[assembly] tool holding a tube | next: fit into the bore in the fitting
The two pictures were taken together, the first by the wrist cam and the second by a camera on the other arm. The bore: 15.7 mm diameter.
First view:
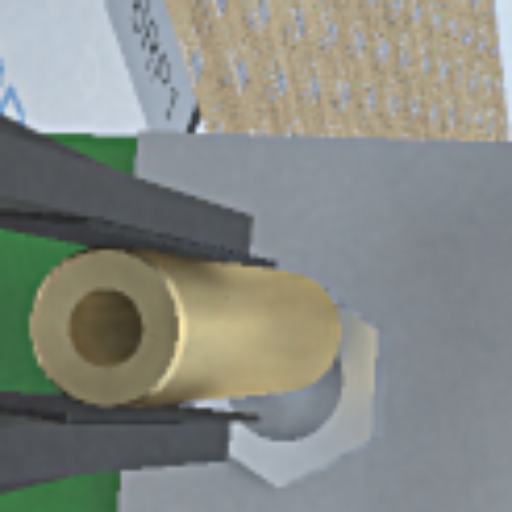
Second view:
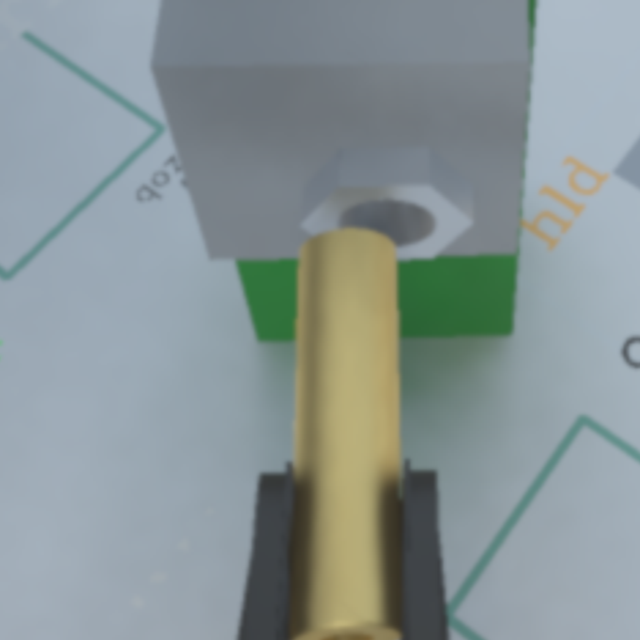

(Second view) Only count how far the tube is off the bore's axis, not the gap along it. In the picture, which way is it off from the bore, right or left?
left
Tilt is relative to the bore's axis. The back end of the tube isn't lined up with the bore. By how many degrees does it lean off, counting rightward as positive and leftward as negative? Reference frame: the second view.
+2°
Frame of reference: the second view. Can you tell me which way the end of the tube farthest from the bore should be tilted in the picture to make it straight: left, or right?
Left
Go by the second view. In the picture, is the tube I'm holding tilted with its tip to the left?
Yes
